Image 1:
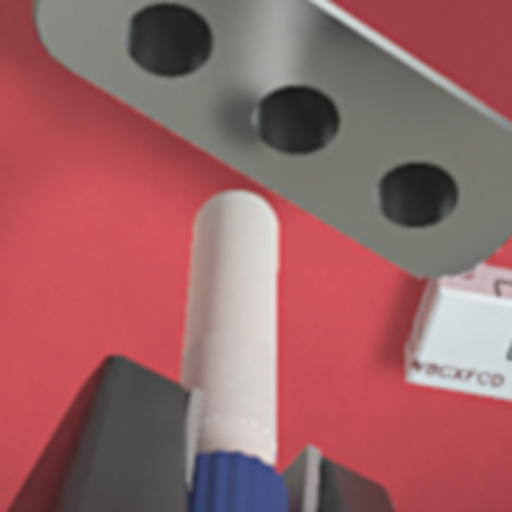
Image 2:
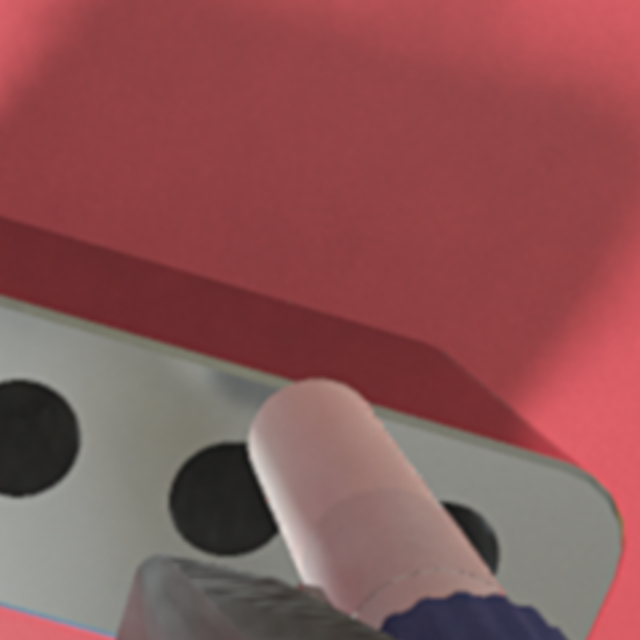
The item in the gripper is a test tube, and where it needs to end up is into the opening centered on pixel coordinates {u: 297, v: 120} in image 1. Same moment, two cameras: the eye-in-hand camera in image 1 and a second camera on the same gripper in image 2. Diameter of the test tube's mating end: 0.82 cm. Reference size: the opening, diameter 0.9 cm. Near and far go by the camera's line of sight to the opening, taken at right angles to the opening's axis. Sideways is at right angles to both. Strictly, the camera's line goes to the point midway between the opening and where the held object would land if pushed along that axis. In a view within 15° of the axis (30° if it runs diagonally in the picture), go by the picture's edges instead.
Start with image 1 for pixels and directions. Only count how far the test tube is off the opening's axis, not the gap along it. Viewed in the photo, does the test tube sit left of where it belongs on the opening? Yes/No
Yes

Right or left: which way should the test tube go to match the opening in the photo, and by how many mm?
Right, 5.3 mm

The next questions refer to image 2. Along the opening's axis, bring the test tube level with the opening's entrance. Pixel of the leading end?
(282, 396)

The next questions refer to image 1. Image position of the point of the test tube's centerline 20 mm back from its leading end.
(229, 368)

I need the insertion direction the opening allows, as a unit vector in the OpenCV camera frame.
[-0.02, -0.46, 0.89]

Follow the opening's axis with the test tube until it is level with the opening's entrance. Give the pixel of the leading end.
(242, 168)

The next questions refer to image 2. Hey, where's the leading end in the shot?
(310, 435)

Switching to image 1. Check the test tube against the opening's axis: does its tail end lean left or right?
right

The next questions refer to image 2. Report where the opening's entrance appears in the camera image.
(230, 499)

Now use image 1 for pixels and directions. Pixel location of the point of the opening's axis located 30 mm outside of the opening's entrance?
(283, 327)

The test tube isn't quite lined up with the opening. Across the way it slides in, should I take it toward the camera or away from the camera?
toward

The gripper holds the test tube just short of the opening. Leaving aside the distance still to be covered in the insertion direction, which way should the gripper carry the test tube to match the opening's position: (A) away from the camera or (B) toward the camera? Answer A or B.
B

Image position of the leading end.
(236, 220)

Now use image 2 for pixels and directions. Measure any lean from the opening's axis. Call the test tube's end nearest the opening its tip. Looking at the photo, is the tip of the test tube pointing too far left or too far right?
It's pointing too far right.

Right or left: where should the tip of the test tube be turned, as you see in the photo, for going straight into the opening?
left
